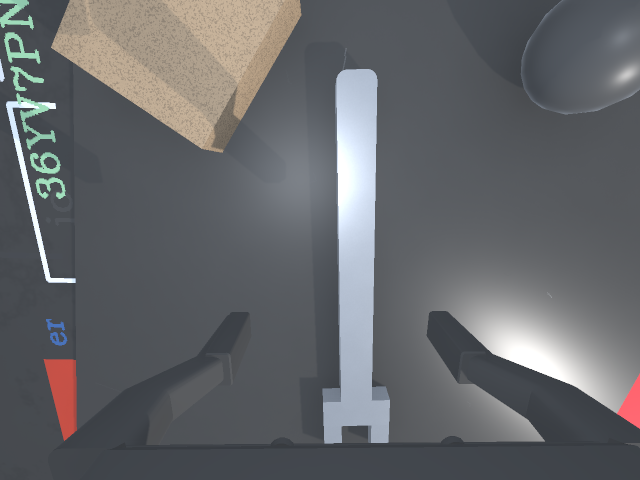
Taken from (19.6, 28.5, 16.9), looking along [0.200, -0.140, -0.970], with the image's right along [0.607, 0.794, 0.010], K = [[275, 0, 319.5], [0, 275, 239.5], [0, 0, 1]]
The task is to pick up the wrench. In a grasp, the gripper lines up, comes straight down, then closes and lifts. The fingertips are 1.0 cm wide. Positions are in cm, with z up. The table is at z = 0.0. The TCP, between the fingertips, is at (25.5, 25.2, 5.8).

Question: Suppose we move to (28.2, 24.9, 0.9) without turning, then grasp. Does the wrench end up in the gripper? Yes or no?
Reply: Yes

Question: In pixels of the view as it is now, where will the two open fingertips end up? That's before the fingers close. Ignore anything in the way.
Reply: (292, 315) and (416, 314)

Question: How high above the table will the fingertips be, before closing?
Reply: 0.9 cm

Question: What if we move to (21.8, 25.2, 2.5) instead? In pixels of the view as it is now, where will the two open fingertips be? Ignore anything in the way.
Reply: (220, 244) and (368, 243)

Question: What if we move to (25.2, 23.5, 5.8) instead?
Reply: (218, 339) and (393, 338)
